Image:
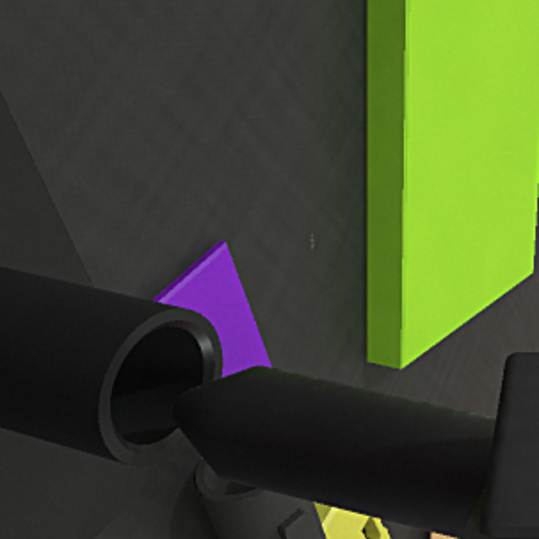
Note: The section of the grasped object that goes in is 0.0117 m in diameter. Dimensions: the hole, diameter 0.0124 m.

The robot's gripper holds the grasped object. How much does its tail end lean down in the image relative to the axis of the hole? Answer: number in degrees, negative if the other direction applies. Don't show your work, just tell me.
-1
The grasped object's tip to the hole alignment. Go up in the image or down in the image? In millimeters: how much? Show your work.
Tip at (185, 407), hole at (166, 386)
Gap along the axis ≈ 2.4 mm
Pushed straight in, it lands at (166, 402)
Its miss has a component of 15.3 px down in the image
Scale that way ≈ 10.13 px/mm
Offset = 15.3 / 10.13 = 1.5 mm
Answer: Up, 1.5 mm
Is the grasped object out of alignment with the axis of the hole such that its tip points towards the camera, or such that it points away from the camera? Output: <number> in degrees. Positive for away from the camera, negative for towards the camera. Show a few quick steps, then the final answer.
Tip at (185, 407)
30 mm back along its center line: (459, 473)
If it were straight, that would be at (447, 476)
The difference has a component of 11.1 px away from the camera
At about 3.97 px/mm, that's 11.1 / 3.97 = 2.8 mm
Its tail end leans asin(2.8 / 30) = 5° that way, so its tip points towards the camera
Answer: -5
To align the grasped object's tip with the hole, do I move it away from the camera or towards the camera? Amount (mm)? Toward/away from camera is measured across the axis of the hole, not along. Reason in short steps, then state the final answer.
Tip at (185, 407), hole at (166, 386)
Gap along the axis ≈ 2.4 mm
Pushed straight in, it lands at (166, 402)
Its miss has a component of 5.7 px away from the camera
Scale that way ≈ 6.75 px/mm
Offset = 5.7 / 6.75 = 0.8 mm
Answer: Towards, 0.8 mm
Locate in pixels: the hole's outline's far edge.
(204, 397)
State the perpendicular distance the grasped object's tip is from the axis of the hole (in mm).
1.7 mm
